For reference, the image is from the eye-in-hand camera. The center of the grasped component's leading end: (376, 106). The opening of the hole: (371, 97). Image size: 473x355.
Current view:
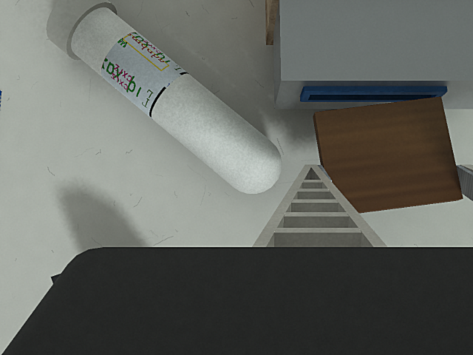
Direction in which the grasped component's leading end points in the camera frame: [-0.13, -0.97, 0.18]
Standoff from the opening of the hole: 6 mm
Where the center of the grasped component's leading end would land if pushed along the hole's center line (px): (375, 92)
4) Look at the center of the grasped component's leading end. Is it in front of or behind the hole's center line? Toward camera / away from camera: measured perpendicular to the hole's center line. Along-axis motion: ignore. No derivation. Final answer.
In front
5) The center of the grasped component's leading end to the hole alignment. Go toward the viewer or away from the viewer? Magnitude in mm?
Away, 6 mm
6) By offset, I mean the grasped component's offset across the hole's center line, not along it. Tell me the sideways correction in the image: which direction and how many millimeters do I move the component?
Left, 2 mm
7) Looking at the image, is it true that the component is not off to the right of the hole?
No
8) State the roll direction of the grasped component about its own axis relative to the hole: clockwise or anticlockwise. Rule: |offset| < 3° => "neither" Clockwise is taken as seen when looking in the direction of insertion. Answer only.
neither
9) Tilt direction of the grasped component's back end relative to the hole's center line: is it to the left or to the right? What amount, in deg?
Right, 7°
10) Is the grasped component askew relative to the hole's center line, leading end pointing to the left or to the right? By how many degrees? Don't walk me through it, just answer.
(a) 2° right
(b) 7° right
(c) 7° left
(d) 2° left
c
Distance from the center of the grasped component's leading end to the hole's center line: 6 mm
